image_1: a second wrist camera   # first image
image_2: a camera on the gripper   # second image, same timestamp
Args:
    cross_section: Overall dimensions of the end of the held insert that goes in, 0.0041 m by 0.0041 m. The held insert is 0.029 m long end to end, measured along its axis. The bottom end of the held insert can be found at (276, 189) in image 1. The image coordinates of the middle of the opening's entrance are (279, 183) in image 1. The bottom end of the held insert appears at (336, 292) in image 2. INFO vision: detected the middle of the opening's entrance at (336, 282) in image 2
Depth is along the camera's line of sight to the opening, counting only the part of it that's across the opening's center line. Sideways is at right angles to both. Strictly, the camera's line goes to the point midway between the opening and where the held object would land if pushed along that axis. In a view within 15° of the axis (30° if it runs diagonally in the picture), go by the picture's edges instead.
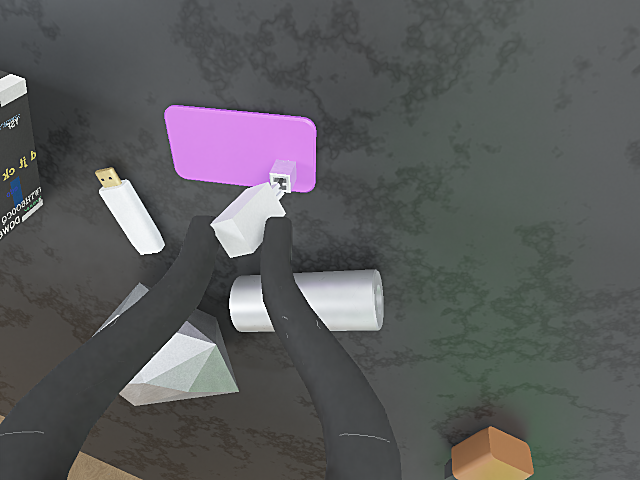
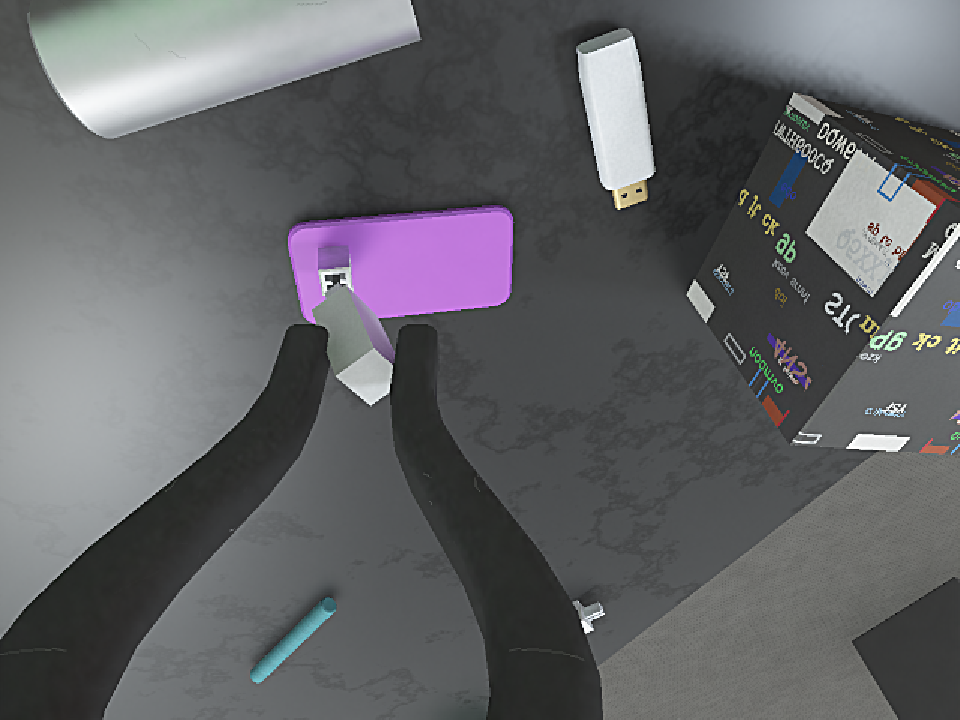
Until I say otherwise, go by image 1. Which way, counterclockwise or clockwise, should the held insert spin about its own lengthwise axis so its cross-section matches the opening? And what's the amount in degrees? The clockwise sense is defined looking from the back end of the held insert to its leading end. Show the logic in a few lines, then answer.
Across its leading end, its midline runs from (273, 184) to (279, 194)
Matched to the opening, that would run from (276, 184) to (277, 194)
So it's rolled about 30° counterclockwise
=> 30 deg clockwise
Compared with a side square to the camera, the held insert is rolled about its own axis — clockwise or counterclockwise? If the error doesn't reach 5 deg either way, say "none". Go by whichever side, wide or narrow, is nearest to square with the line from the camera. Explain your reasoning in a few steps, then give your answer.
Across its leading end, its midline runs from (273, 184) to (279, 194)
Square to the camera, that would run from (272, 185) to (281, 193)
So it's rolled about 23° clockwise
=> Clockwise
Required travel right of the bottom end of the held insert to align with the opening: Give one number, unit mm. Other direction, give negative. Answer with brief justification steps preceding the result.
Leading end at (276, 189), opening at (279, 183)
Gap along the axis ≈ 3.9 mm
Pushed straight in, it lands at (279, 183)
Its miss has a component of 0.2 px left
Scale that way ≈ 2.99 px/mm
Offset = 0.2 / 2.99 = 0.1 mm
=> 0.1
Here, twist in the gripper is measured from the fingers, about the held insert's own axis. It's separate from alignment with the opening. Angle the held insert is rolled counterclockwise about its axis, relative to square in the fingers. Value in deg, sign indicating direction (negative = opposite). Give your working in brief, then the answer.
Across its leading end, its midline runs from (273, 184) to (279, 194)
Square in the fingers, that would run from (276, 184) to (277, 194)
So it's rolled about 29° counterclockwise
=> 29
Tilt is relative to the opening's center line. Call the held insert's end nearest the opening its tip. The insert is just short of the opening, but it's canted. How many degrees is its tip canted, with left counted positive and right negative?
-11°
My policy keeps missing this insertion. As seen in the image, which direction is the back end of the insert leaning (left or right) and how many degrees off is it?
Left, 11 degrees
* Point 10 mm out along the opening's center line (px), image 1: (272, 200)
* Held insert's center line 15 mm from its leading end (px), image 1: (255, 213)
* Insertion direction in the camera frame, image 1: [0.18, -0.62, 0.77]
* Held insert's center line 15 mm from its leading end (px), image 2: (353, 333)
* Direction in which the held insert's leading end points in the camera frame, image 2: [-0.38, -0.63, 0.68]
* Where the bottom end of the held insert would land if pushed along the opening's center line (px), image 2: (336, 282)
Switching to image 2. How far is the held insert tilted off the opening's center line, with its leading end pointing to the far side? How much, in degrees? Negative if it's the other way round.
0
